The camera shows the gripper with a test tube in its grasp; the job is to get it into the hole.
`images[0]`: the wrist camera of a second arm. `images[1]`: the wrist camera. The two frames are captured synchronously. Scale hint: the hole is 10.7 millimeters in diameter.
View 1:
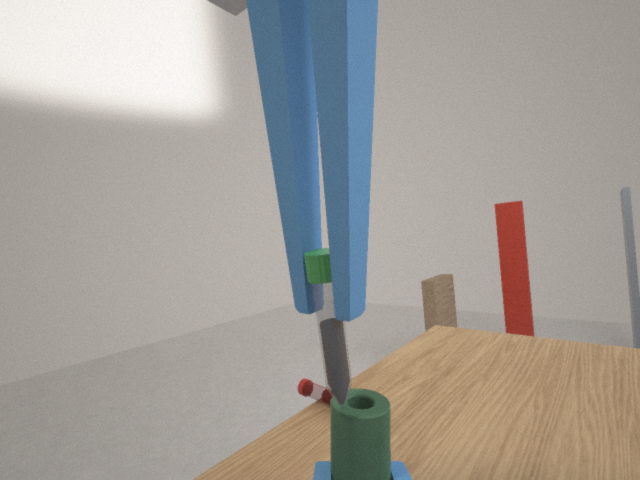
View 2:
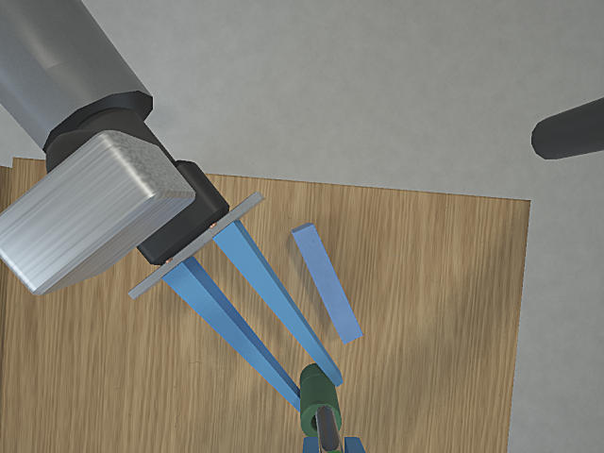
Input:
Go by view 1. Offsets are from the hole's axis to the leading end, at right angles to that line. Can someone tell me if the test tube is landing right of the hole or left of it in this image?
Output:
It's landing left of it.
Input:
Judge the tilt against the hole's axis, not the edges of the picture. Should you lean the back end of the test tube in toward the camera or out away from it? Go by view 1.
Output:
away
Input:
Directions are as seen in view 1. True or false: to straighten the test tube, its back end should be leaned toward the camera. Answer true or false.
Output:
false
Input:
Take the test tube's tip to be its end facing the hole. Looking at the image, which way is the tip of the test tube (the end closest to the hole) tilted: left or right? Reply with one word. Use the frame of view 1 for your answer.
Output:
right
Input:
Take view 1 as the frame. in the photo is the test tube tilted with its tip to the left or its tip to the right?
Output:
right
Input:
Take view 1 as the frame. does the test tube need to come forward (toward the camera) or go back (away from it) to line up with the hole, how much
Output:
back, 9 mm
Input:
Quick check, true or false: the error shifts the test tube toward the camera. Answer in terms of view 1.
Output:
True
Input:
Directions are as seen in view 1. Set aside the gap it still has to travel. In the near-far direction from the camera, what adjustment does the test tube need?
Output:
Move it farther from the camera.
